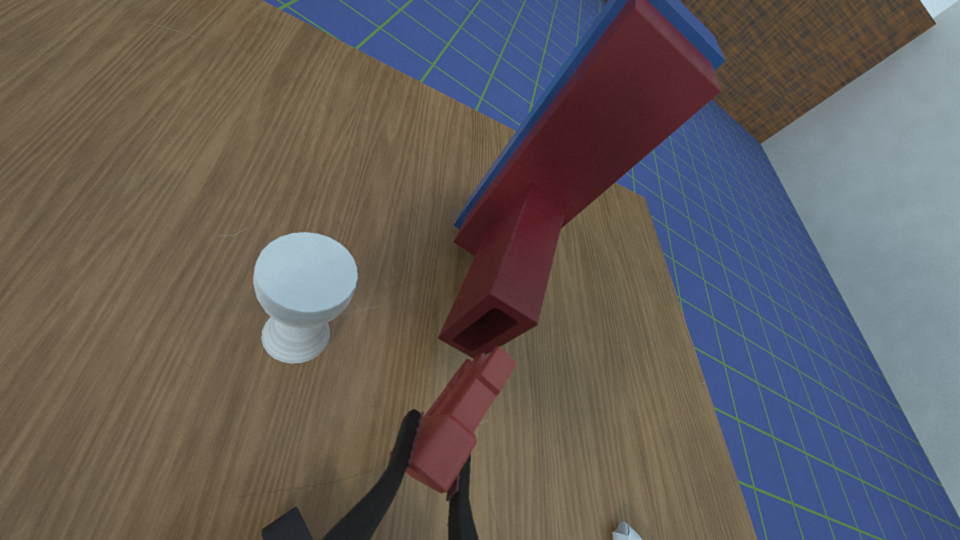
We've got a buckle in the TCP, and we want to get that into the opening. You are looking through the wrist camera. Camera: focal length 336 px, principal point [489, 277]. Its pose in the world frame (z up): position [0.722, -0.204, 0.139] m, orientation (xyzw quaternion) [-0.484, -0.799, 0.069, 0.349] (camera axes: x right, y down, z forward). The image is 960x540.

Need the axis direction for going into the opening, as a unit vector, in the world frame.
[-1.00, 0.00, 0.00]
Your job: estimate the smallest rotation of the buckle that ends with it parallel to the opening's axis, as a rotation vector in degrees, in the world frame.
[0, -8, 13]
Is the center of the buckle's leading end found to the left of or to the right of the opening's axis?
Right
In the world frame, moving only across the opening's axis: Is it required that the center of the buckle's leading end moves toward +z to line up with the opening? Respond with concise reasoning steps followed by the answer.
Move to the right ≈ -5.2 mm, along [0.00, 0.93, 0.36]
Move away from the viewer ≈ -6.8 mm, along [0.00, 0.36, -0.93]
z: -5.2 × 0.36 + -6.8 × -0.93 = 4.5 mm
=> Yes
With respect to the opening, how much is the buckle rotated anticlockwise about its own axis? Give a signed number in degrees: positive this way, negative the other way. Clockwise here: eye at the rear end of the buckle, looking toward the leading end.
0
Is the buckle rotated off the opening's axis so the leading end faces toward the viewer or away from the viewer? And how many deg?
3 deg toward
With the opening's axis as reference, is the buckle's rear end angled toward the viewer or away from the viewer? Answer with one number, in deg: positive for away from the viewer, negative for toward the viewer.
3
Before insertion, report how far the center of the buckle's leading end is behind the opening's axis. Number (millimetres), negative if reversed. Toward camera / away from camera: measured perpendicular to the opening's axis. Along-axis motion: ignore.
6.8
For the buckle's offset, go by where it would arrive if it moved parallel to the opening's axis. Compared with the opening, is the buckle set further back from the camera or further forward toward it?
Further back
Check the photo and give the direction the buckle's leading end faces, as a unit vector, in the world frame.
[-0.96, 0.23, 0.14]
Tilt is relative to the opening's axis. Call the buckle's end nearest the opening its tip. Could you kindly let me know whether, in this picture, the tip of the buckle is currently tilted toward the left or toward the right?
The tip is tilted toward the right.
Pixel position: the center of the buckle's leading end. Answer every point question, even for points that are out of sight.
[489, 361]
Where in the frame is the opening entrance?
[482, 332]
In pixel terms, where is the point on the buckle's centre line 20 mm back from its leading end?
[452, 413]
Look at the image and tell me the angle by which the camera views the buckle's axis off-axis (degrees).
68
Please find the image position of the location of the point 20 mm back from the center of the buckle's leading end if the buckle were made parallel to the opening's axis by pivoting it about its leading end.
[469, 421]
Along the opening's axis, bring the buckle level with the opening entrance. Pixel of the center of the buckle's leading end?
[493, 346]
